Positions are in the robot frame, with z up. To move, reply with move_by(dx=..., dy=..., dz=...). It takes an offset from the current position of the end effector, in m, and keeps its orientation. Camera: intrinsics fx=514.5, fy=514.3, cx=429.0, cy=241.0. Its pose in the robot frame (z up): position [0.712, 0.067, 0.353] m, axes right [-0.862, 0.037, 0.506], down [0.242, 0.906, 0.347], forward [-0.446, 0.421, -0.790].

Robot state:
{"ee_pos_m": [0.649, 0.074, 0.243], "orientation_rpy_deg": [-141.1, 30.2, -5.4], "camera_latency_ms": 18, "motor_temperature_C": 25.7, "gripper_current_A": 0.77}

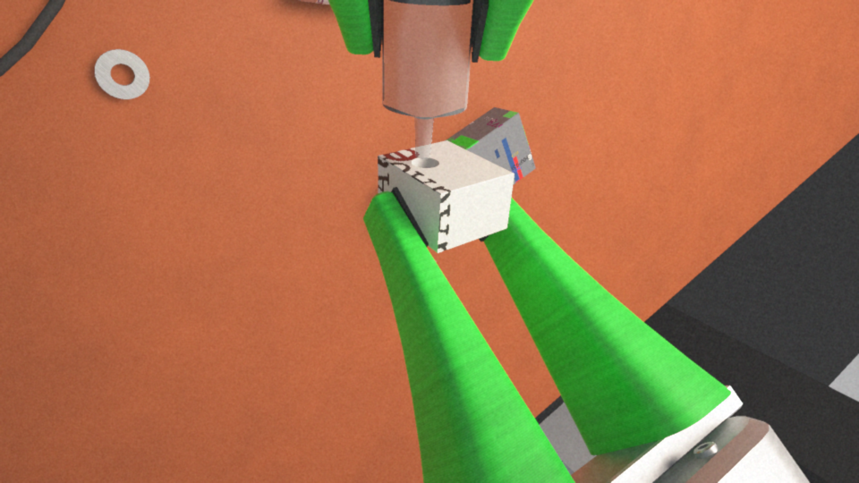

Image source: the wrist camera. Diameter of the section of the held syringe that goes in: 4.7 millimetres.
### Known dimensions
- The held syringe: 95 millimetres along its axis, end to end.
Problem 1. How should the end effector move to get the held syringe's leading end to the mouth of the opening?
move_by(dx=-0.001, dy=0.002, dz=-0.001)
